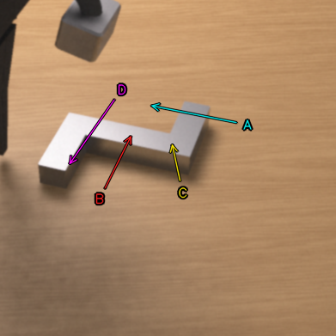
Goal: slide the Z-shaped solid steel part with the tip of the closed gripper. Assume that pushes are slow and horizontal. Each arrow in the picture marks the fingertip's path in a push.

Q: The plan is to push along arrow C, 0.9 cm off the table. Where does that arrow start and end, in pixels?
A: From (180, 180) to (172, 145)

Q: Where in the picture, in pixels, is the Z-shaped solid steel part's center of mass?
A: (127, 143)

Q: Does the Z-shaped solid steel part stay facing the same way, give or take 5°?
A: No
